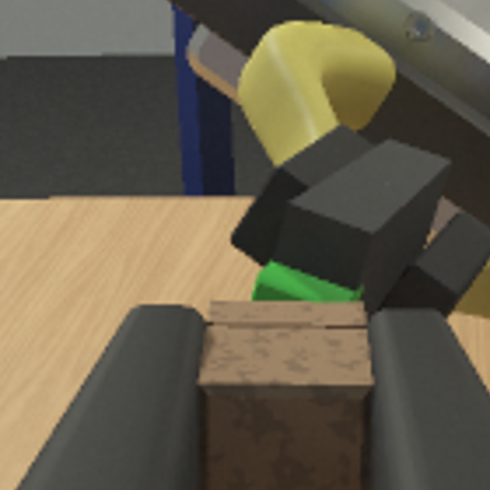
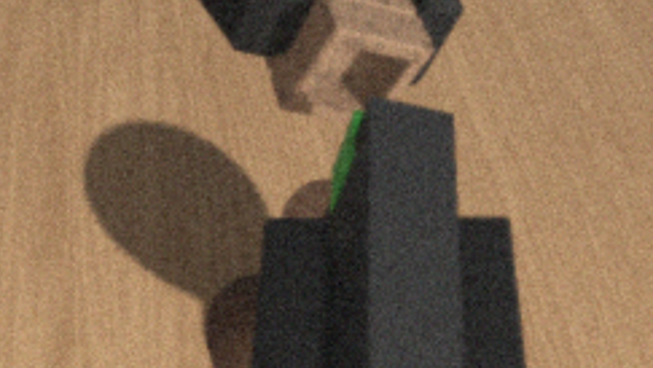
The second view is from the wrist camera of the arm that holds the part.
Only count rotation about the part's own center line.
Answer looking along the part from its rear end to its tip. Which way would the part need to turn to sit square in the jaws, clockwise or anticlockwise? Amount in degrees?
17° anticlockwise
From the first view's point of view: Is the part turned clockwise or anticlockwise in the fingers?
anticlockwise
